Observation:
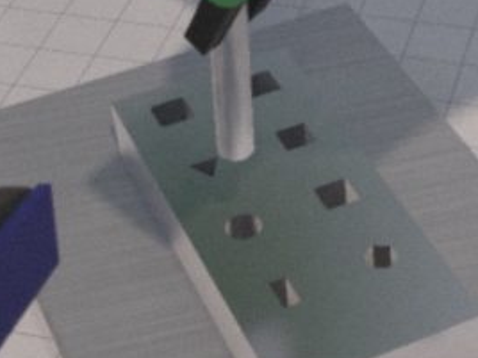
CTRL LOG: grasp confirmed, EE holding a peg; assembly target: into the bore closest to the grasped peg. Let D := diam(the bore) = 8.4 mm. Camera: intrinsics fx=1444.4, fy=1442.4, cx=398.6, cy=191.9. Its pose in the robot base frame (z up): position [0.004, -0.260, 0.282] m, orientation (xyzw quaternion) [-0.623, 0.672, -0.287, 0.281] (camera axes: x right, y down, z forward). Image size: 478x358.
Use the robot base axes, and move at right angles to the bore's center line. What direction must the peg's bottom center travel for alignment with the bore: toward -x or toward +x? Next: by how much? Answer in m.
+x, 0.0057 m

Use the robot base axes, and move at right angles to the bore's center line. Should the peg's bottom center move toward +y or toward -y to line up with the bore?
+y

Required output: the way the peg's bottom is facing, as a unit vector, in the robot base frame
[-0.02, 0.05, -1.00]

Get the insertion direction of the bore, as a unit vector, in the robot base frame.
[0.00, 0.00, -1.00]

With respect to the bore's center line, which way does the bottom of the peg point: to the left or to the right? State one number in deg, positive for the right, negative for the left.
-3

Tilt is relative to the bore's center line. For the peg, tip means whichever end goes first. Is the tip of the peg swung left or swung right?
It's swung left.

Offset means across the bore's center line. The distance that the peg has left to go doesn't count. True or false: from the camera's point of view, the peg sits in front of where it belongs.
True

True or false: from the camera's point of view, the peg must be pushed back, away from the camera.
True

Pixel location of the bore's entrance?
(243, 226)

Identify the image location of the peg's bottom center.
(235, 151)

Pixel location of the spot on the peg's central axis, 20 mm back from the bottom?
(231, 77)

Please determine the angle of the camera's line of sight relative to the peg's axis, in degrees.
50 deg

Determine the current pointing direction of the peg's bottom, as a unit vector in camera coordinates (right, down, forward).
[-0.03, 0.75, 0.66]

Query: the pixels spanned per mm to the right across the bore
4.4

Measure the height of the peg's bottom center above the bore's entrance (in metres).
0.0279 m

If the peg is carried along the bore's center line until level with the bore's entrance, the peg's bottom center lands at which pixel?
(247, 243)
